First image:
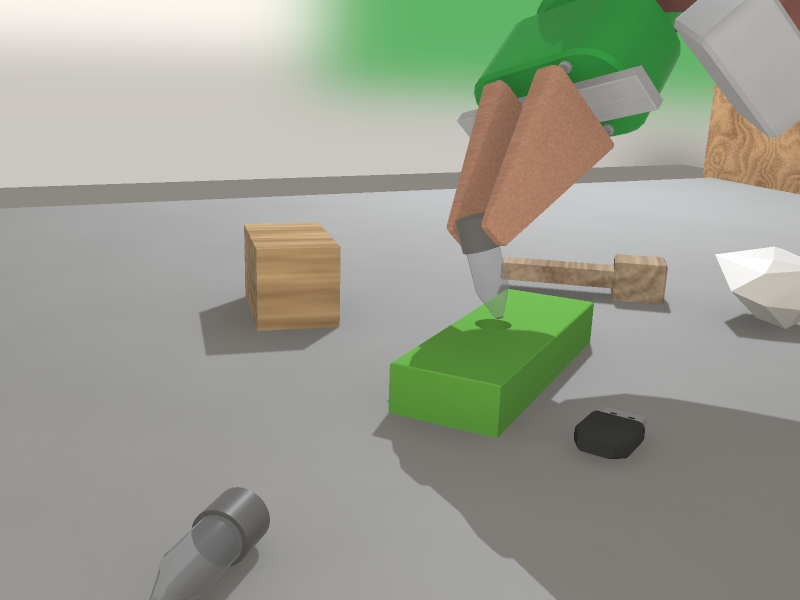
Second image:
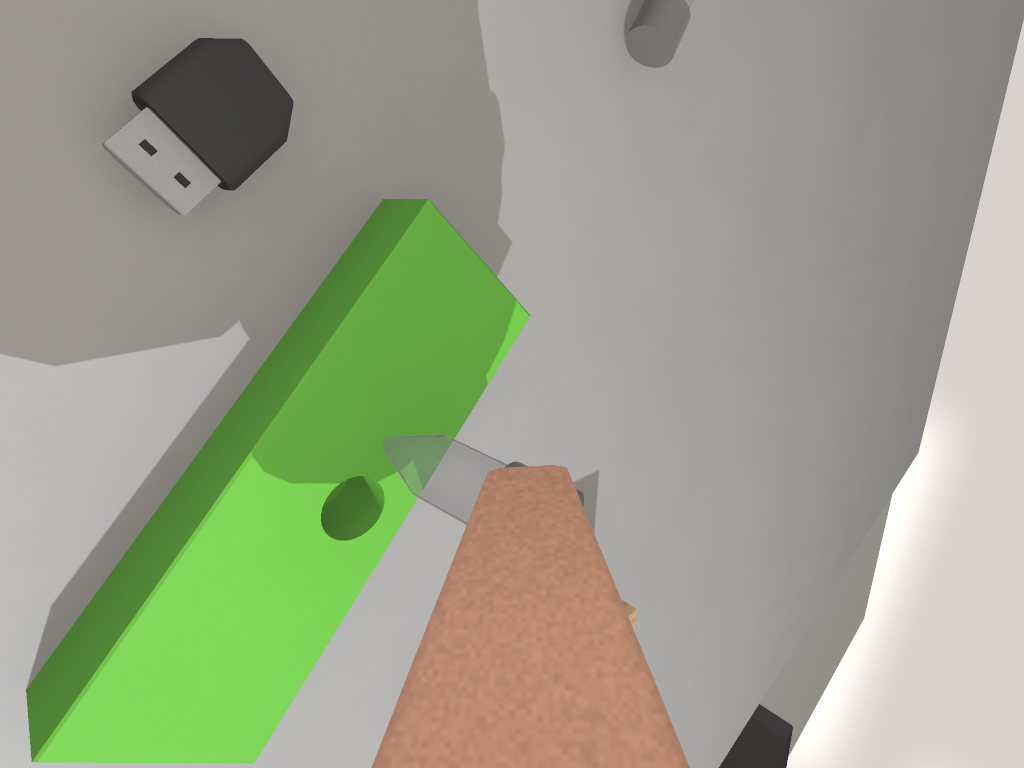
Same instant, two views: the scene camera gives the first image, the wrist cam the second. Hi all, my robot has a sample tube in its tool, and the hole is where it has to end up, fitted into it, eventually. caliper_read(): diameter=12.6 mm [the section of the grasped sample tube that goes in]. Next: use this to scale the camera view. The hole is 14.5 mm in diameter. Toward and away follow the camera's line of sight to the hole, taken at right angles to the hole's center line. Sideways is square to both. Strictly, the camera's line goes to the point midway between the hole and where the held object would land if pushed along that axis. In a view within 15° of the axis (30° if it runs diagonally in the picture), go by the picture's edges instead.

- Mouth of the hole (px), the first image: (493, 324)
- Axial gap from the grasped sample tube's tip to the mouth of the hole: 8.1 mm
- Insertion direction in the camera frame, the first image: [-0.03, 0.96, 0.28]
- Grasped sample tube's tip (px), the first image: (499, 317)
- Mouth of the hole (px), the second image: (354, 508)
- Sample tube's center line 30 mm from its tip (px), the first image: (480, 240)
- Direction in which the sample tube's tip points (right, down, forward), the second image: [-0.83, -0.33, 0.45]
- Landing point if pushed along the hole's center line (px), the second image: (368, 430)
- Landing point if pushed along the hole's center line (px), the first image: (498, 338)
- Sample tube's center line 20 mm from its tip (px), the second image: (468, 484)
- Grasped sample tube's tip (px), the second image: (388, 443)
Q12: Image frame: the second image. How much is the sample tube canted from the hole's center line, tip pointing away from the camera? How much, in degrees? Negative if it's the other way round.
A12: -16.5
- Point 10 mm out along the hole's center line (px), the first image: (494, 300)
